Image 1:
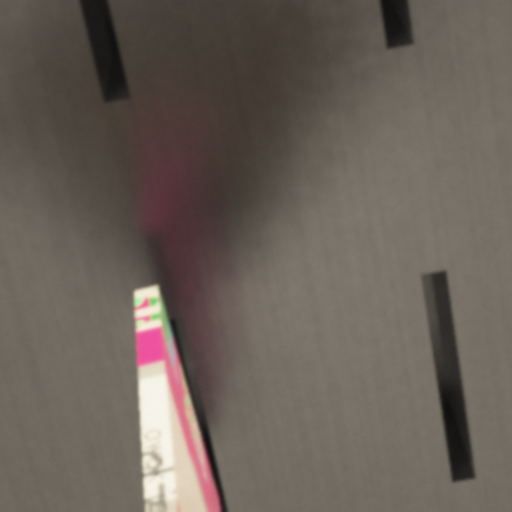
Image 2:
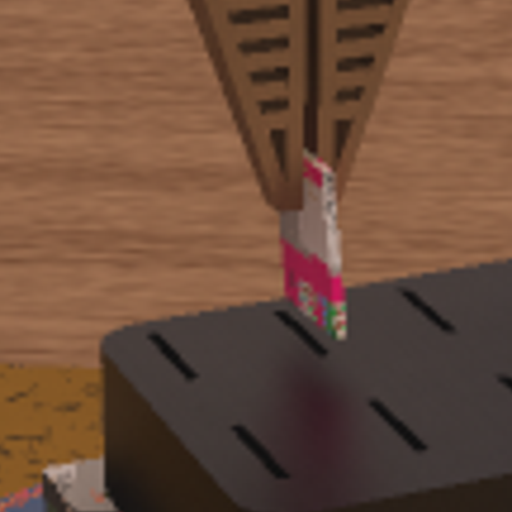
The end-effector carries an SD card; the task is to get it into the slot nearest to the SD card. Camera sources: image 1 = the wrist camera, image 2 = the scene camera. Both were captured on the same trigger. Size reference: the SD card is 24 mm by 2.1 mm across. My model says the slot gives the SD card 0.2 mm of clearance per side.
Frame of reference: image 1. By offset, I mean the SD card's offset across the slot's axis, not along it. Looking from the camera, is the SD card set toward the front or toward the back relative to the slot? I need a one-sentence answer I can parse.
It is set toward the front.
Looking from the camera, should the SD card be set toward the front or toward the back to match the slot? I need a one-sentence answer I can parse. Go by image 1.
It should be set toward the back.
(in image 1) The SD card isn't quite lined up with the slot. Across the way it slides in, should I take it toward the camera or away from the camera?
away
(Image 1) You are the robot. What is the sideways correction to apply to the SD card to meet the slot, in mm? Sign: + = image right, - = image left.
+2 mm
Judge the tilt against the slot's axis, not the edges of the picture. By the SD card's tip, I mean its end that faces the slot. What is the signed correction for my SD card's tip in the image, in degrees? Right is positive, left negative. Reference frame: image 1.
4°
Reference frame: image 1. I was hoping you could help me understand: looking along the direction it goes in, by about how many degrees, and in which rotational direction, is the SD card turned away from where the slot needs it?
2° counterclockwise
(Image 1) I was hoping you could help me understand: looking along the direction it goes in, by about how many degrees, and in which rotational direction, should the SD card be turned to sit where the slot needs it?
2° clockwise
